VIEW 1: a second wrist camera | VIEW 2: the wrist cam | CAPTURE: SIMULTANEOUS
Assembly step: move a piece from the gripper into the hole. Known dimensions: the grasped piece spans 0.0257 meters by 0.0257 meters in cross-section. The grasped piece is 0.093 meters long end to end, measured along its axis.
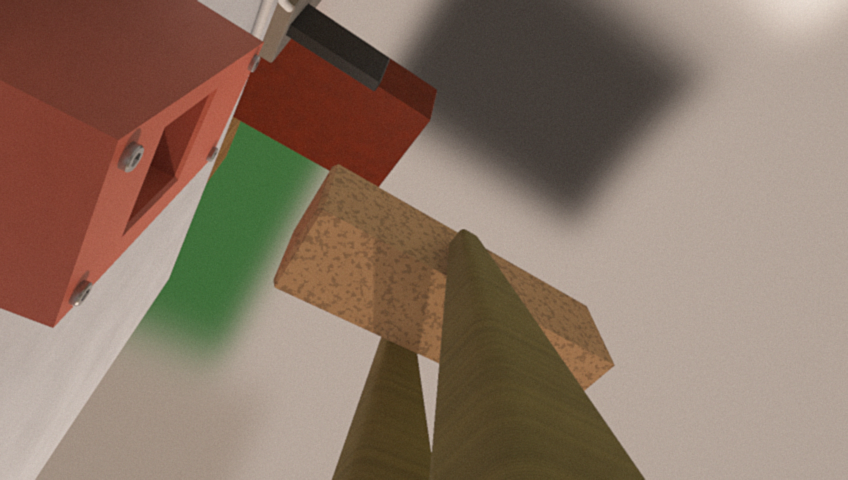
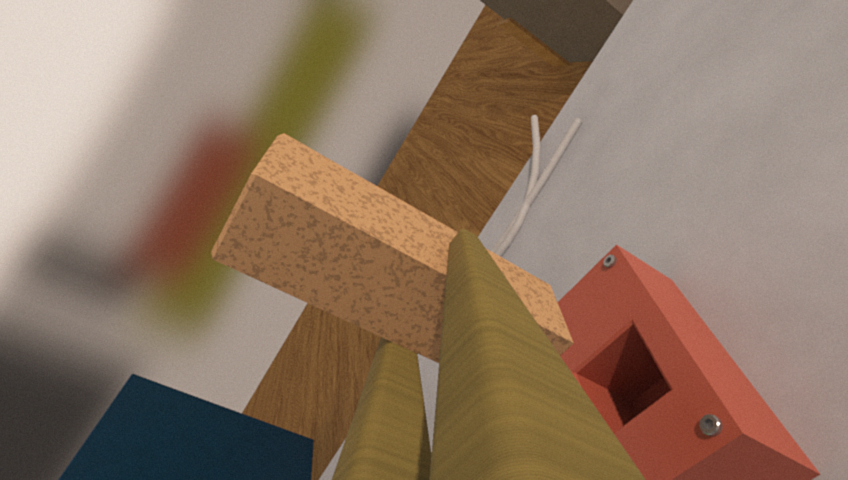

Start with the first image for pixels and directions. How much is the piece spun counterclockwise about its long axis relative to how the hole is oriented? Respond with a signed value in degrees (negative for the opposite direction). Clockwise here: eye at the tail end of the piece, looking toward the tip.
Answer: 0.0

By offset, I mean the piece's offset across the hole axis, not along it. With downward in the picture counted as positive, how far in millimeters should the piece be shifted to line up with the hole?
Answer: +1.1 mm

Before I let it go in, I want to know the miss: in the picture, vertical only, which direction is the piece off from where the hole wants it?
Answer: Up
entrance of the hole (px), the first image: [172, 158]
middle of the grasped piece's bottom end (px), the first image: [303, 221]
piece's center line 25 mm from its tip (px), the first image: [387, 264]
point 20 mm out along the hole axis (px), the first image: [252, 199]
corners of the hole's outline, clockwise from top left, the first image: [165, 129], [215, 91], [177, 179], [124, 232]
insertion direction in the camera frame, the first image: [-0.83, -0.46, -0.31]
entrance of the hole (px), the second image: [616, 379]
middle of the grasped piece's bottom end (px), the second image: [535, 340]
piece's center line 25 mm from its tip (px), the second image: [469, 306]
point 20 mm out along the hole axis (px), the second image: [570, 355]
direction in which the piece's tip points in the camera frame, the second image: [0.83, 0.46, 0.31]
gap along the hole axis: 33.2 mm
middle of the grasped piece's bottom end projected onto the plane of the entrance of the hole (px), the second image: [613, 380]
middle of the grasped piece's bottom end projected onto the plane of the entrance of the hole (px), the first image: [174, 154]

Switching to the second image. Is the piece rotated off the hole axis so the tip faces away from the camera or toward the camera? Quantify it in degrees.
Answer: 0.1 deg away

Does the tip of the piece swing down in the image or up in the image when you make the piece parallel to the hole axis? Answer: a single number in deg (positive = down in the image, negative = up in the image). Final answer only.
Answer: 0.0
